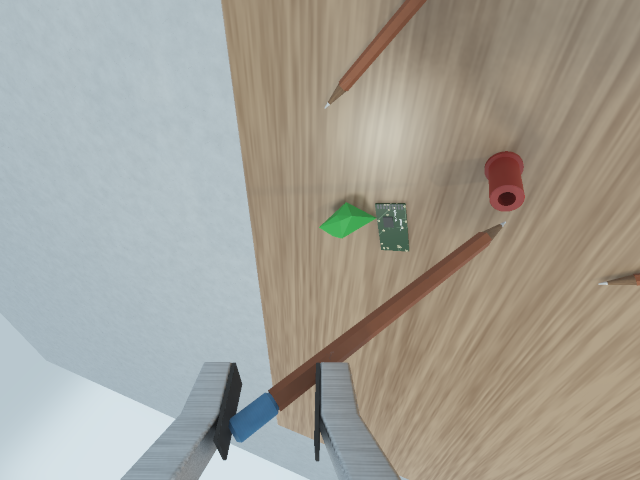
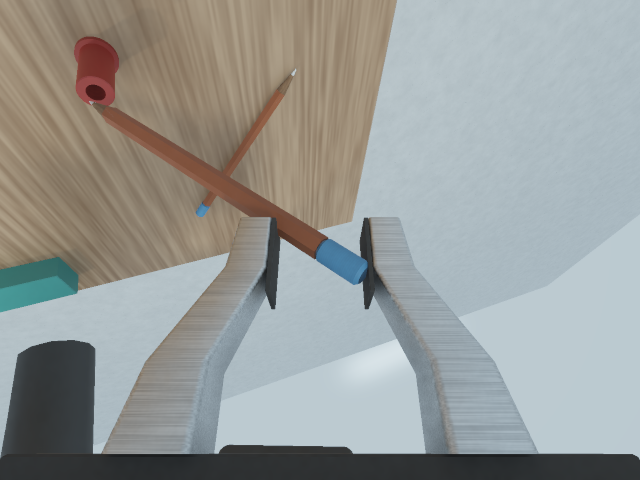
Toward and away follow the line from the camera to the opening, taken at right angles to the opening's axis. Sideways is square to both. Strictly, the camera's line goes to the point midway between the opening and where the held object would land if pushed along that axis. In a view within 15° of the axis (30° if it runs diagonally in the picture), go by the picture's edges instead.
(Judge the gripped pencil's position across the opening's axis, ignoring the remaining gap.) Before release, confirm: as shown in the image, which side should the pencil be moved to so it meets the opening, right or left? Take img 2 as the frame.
Right
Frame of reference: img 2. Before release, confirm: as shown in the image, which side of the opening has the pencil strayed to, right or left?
Left
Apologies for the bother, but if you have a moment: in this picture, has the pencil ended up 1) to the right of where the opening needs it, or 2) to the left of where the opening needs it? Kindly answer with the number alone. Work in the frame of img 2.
2
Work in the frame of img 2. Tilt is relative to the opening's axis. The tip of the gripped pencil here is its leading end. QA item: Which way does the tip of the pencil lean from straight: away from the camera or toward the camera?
The tip leans 20° away from the camera.
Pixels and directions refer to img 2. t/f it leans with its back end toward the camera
true
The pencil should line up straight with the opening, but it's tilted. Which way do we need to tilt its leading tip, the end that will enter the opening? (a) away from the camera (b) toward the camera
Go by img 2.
b
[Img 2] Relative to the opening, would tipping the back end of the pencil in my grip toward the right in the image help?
No
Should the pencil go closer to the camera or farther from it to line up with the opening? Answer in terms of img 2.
Farther
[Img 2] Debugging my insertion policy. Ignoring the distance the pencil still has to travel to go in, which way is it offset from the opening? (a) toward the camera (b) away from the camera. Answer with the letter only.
a
